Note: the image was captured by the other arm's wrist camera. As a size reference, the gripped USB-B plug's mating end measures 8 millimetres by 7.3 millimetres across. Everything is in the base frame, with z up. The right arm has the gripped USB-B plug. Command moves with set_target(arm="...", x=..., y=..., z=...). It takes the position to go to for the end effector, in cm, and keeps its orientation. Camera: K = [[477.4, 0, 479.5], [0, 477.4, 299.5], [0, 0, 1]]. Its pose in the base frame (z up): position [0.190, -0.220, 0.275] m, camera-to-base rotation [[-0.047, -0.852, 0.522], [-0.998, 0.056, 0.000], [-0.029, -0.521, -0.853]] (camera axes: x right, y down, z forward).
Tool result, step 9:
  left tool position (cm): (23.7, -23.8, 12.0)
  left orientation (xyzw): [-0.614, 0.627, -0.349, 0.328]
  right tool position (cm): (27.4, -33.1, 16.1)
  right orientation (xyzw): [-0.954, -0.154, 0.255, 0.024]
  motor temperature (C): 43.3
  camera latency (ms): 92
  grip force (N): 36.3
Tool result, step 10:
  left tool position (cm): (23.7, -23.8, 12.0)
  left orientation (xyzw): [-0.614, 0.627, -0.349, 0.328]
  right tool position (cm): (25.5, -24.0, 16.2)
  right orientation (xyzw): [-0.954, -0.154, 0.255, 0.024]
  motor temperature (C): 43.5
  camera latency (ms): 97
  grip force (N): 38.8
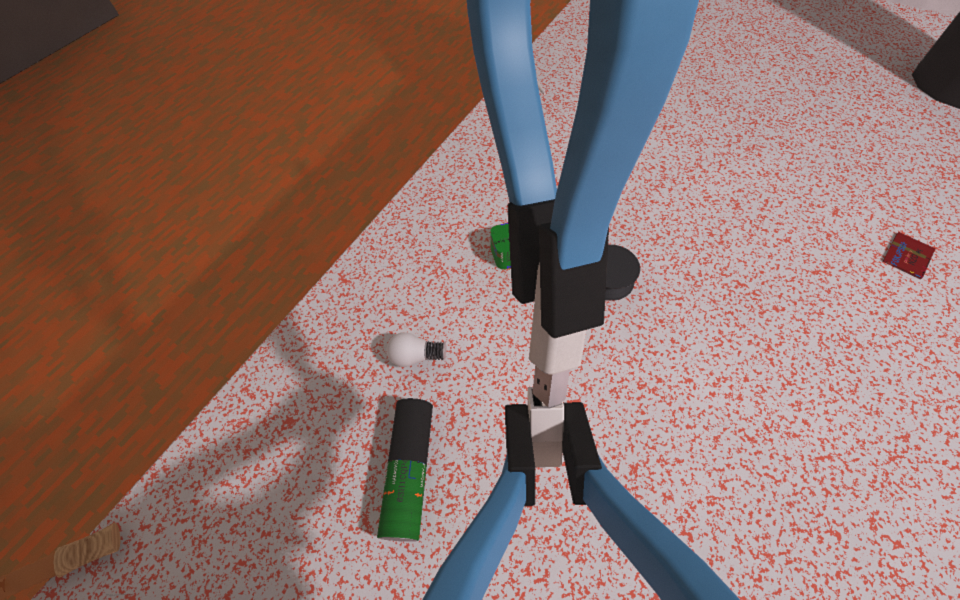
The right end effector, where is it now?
(25.5, -24.0, 16.2)
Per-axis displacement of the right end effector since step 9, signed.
(-1.9, 9.1, 0.1)
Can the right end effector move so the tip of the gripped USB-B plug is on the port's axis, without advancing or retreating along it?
set_target(arm="right", x=25.9, y=-23.9, z=16.0)
